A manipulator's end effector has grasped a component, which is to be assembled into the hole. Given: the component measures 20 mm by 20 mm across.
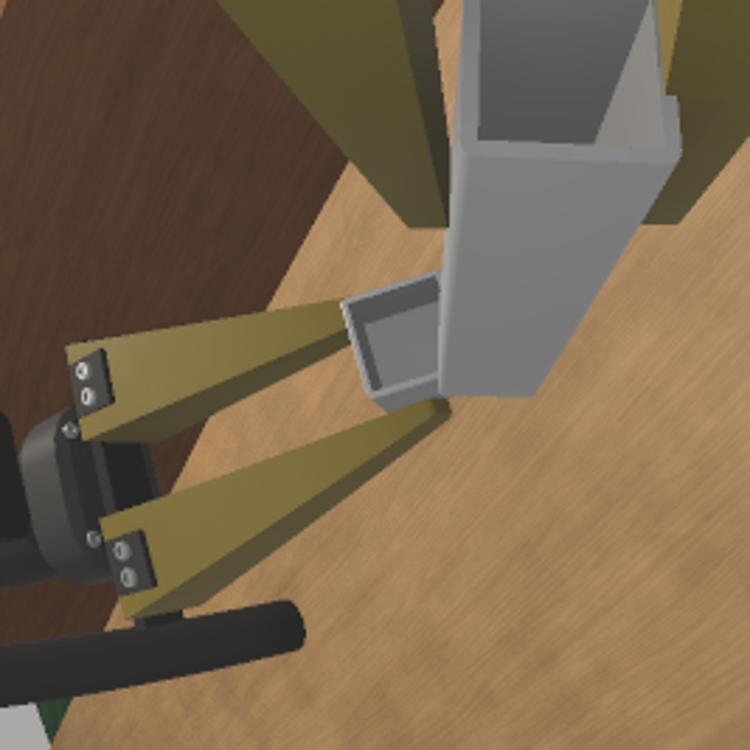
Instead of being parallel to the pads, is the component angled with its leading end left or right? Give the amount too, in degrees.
8 deg left
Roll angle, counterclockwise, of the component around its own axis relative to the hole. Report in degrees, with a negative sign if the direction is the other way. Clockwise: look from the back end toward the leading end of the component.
-18
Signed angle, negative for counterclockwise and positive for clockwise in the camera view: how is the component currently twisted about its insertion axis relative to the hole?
18°
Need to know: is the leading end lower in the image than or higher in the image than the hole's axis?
lower
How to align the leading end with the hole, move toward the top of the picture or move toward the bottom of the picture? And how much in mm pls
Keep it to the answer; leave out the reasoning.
6.3 mm up
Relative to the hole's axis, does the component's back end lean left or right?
right
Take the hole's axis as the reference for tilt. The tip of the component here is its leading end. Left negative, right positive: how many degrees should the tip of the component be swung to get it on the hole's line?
7°
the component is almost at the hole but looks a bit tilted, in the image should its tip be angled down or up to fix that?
its tip should be angled up.
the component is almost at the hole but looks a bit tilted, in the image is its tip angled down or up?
its tip is angled down.
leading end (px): x=487, y=348
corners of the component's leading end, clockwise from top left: x=439, y=300, x=536, y=302, x=537, y=397, x=437, y=395
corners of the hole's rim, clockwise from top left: x=347, y=303, x=435, y=275, x=463, y=363, x=372, y=391
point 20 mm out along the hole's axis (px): x=389, y=310
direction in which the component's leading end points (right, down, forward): [-0.11, 0.37, 0.92]
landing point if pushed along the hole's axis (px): x=491, y=361
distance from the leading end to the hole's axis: 20.4 mm
